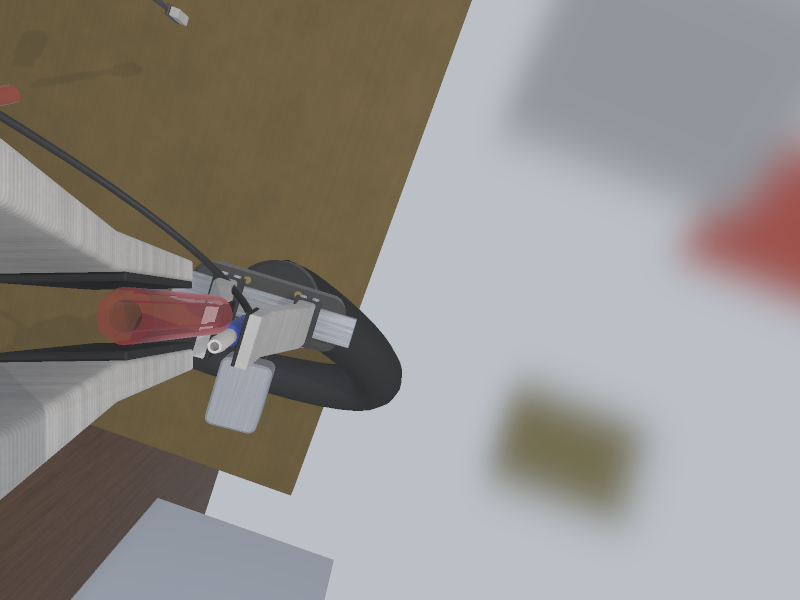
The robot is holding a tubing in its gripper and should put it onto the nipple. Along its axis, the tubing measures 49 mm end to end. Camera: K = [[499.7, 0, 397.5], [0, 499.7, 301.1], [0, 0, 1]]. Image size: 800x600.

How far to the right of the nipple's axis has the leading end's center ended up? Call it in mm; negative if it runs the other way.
6
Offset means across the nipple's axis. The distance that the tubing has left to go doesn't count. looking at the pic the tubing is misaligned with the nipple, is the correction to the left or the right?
to the left
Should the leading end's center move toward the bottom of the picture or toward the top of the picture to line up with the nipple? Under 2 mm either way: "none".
Down
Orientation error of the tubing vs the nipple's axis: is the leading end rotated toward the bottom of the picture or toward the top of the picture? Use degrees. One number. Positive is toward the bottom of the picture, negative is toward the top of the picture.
6
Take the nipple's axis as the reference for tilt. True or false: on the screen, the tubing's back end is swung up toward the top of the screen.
True
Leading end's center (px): (213, 314)
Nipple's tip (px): (214, 346)
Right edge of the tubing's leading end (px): (232, 314)
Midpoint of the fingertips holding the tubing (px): (142, 315)
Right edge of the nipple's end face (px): (221, 346)
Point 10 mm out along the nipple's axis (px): (207, 351)
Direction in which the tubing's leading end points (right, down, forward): [0.00, 0.02, 1.00]
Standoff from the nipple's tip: 29 mm
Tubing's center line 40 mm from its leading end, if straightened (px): (172, 332)
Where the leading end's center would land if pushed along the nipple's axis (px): (231, 306)
